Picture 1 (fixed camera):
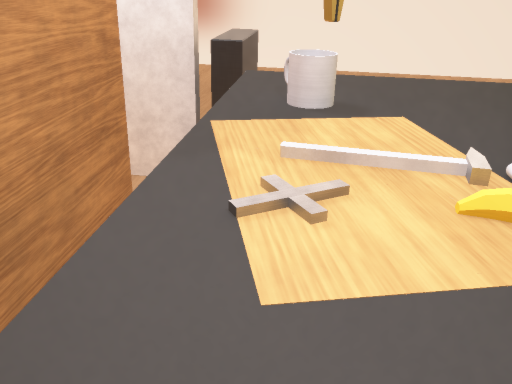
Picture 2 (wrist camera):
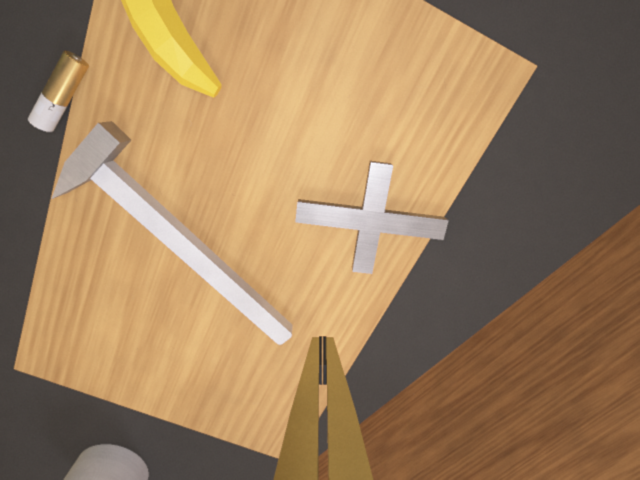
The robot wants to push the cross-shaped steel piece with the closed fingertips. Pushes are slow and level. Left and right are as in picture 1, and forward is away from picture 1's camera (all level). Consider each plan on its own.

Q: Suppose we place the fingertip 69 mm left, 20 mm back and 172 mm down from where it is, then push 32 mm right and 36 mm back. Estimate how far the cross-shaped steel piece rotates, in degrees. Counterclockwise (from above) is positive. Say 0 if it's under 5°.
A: 26

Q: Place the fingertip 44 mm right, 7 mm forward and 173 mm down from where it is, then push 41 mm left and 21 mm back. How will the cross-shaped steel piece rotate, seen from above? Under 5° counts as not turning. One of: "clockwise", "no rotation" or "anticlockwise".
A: no rotation

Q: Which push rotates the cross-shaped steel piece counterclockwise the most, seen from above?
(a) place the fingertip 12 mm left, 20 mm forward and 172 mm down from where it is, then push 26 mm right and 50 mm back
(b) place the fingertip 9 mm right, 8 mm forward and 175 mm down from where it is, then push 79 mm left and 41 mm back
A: (b)

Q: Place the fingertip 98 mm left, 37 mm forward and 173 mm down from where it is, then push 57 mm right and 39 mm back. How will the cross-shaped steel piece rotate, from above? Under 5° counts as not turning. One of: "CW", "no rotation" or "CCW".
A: CW

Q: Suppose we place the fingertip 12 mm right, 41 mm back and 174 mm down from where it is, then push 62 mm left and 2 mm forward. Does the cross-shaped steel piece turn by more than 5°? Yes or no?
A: Yes

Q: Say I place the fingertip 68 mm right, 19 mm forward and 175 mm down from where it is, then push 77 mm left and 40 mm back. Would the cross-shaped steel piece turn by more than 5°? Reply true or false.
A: false

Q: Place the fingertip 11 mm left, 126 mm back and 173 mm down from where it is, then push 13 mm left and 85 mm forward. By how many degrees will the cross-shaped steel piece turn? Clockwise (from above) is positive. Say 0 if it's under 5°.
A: -11
